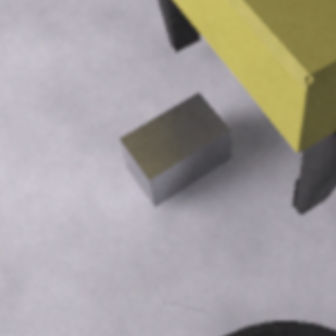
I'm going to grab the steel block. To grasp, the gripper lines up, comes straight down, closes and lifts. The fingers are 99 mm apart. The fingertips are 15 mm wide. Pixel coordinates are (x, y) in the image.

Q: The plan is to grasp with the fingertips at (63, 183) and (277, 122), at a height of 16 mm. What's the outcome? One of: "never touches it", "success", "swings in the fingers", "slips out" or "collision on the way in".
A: success
